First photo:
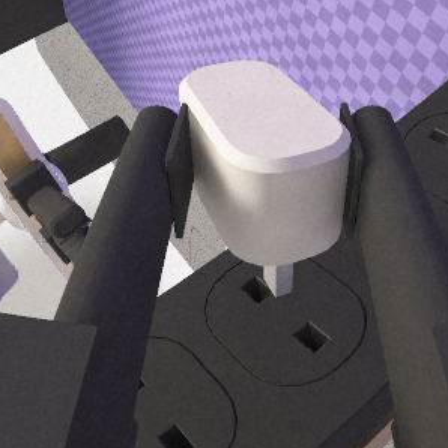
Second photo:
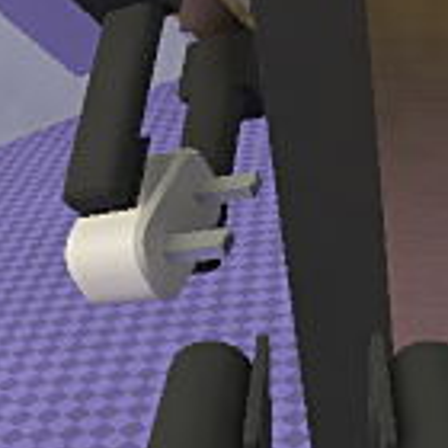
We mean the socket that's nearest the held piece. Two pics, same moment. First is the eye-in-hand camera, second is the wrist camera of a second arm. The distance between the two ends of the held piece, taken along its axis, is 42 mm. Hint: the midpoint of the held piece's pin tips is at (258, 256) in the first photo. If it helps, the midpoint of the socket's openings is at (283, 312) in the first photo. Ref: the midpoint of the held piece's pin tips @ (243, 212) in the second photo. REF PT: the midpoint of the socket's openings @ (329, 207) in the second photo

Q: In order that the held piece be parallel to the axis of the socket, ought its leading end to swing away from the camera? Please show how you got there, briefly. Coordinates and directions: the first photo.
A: If it were straight, the held piece would be seen about 40° from end-on
It's seen about 45° from end-on
Its rear end leans 45 - 40 = 5° away from the camera, so its leading end points towards the camera
Final answer: yes

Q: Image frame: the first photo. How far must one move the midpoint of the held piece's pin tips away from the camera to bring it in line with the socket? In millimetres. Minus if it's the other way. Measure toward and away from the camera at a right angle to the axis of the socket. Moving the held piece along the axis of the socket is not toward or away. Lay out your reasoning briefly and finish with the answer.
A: The first photo: leading end at (258, 256), socket at (283, 312)
The second photo: leading end at (243, 212), socket at (329, 207)
Let g be the gap along the axis, d the offset away from the first photo's camera, and s the offset to the right in the first photo
s ≈ -2.4 mm
In the first photo it looks 14.9 mm out along the axis: 0.54 g + 0.84 d + 0.01 s = 14.9
In the second photo it looks 20.8 mm out along the axis: 0.94 g + 0.2 d - 0.27 s = 20.8
Solving: g = 20.5 mm, d = 4.6 mm
Final answer: -4.6

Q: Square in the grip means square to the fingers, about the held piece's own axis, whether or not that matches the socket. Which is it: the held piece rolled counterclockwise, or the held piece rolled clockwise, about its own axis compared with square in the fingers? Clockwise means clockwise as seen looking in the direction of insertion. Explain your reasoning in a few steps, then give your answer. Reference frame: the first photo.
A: Across its leading end, its midline runs from (250, 258) to (265, 253)
Square in the fingers, that would run from (250, 256) to (266, 256)
So it's rolled about 24° counterclockwise
Final answer: counterclockwise

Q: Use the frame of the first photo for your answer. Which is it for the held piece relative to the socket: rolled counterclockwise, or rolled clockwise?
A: clockwise

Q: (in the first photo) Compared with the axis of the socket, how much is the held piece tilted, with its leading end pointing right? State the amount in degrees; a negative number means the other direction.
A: -10

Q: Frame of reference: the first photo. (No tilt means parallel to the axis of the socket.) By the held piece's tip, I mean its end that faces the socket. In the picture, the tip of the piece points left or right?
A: left
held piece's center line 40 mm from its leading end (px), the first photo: (256, 111)
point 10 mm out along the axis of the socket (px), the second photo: (290, 205)
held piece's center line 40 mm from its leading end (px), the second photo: (116, 230)
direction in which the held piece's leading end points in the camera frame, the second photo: [0.90, -0.06, -0.44]
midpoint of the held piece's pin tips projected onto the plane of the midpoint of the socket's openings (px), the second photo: (321, 216)
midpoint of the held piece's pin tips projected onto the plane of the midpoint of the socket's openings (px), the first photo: (270, 301)
